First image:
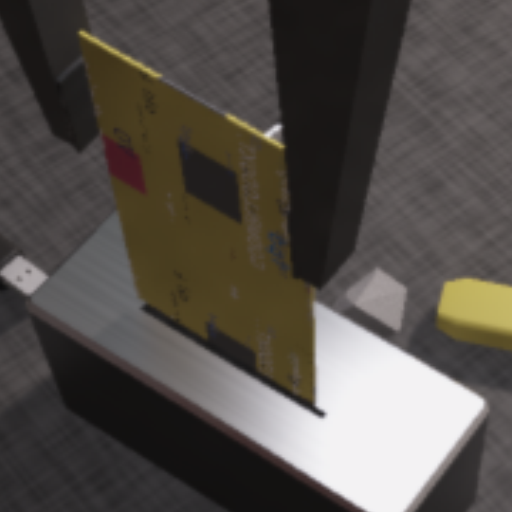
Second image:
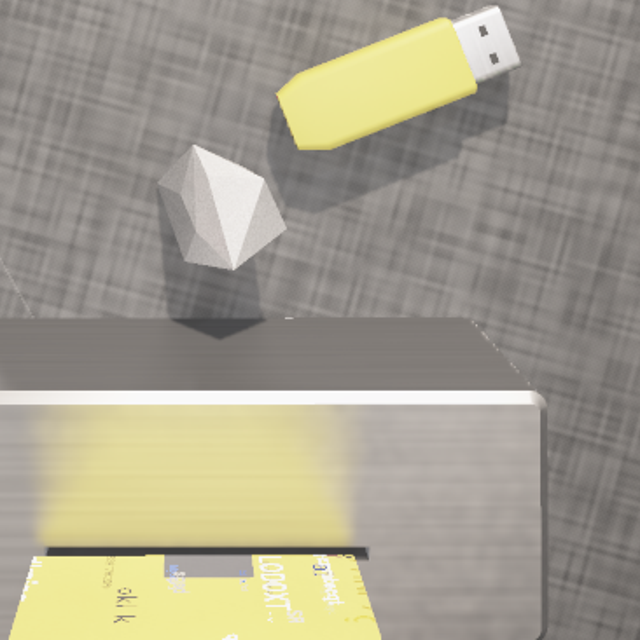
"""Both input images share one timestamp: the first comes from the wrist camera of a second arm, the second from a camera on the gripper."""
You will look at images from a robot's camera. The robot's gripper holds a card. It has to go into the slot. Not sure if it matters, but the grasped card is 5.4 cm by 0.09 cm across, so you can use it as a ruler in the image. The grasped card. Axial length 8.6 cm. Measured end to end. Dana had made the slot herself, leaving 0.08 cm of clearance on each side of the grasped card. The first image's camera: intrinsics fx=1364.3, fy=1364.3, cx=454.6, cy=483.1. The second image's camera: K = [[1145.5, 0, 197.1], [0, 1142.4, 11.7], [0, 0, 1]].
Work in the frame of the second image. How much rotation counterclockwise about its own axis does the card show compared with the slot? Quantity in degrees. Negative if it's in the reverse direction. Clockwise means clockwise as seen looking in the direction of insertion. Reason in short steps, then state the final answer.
Across its leading end, its midline runs from (42, 558) to (345, 557)
Matched to the slot, that would run from (42, 558) to (345, 557)
So it's rolled about 0°
So: 0
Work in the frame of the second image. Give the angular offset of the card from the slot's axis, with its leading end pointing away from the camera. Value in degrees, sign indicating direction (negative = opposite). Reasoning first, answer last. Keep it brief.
If it were straight, the card would be seen about 25° from end-on
It's seen about 24° from end-on
Its rear end leans 25 - 24 = 1° towards the camera, so its leading end points away from the camera
So: +1
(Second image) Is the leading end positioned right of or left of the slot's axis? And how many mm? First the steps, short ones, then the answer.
Leading end at (194, 557), slot at (207, 554)
Gap along the axis ≈ 2.4 mm
Pushed straight in, it lands at (194, 551)
Its miss has a component of 12.9 px left
Scale that way ≈ 5.85 px/mm
Offset = 12.9 / 5.85 = 2.2 mm
So: Left, 2.2 mm
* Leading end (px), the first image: (225, 349)
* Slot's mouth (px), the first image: (232, 360)
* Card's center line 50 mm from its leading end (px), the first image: (208, 218)
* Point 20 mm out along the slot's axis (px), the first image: (225, 314)
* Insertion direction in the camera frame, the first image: [-0.06, 0.45, 0.89]
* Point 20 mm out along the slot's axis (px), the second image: (208, 614)
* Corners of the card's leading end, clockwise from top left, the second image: (42, 555), (345, 554), (345, 559), (42, 561)
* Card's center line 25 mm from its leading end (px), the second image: (195, 633)
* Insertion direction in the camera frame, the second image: [0.00, 0.01, 1.00]
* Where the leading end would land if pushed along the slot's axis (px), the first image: (226, 354)
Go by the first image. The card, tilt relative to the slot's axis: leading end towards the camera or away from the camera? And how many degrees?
Towards, 1°
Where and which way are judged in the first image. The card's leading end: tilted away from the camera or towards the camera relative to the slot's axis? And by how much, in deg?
Towards, 1°
